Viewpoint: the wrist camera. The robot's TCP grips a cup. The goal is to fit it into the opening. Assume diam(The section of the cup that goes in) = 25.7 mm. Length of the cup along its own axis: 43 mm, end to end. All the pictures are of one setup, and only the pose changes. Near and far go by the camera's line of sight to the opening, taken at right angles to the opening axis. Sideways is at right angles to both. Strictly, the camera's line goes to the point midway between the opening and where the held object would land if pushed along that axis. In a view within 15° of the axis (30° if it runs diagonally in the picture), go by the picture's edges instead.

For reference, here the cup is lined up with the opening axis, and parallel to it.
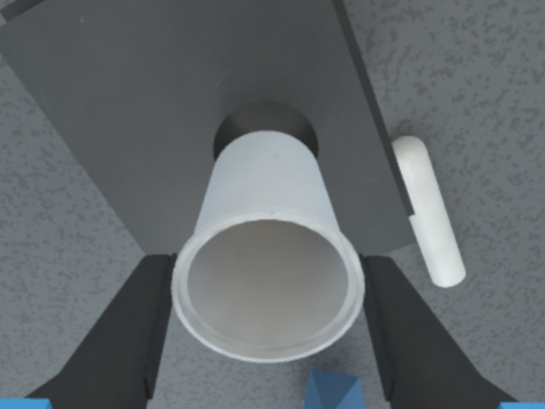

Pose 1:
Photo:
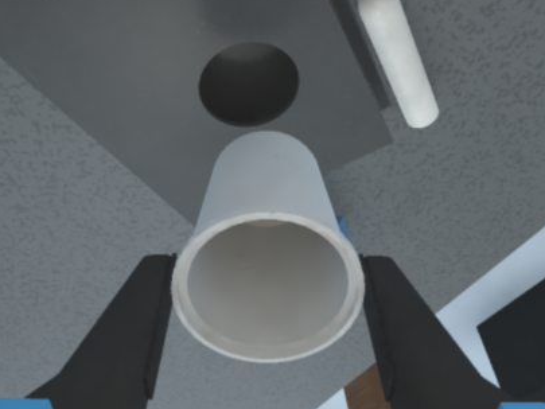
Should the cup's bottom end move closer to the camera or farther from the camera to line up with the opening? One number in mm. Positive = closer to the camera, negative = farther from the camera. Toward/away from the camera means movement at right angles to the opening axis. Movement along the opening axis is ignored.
-0.1
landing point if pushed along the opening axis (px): [249, 87]

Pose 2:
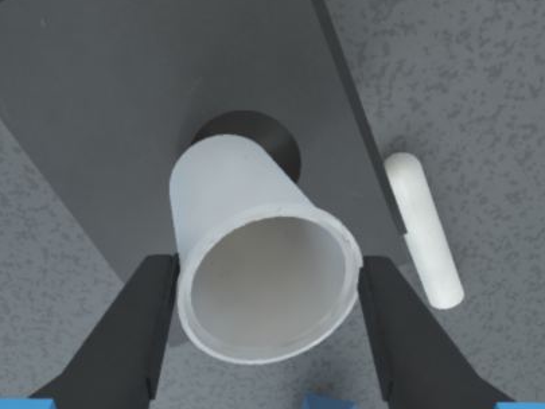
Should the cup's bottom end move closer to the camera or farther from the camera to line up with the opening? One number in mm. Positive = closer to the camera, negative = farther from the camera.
2.9
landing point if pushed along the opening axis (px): [225, 175]

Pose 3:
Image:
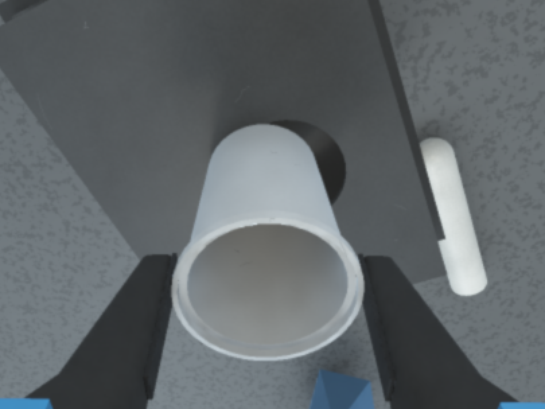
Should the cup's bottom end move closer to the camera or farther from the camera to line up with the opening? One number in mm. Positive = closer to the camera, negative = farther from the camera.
-0.4
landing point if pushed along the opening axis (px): [262, 173]

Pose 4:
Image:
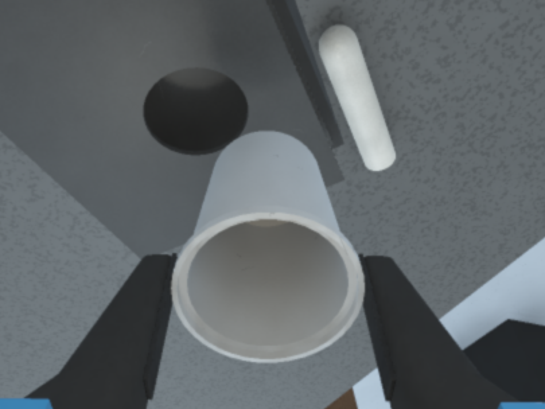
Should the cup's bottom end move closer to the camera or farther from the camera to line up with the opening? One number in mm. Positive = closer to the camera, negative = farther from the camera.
1.6
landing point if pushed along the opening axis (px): [252, 112]

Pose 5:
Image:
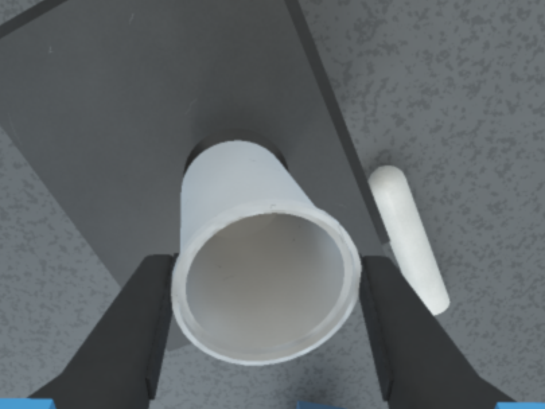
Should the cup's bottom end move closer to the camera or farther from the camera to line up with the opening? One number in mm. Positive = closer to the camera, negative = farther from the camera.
-2.6
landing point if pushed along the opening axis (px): [236, 170]

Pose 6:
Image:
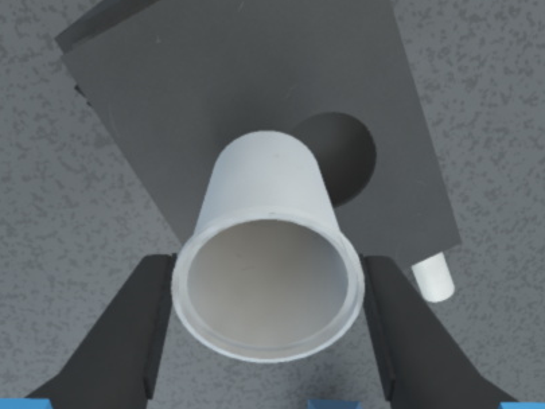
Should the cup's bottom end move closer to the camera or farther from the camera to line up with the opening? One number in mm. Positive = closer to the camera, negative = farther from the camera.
-12.0
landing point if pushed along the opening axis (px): [256, 157]
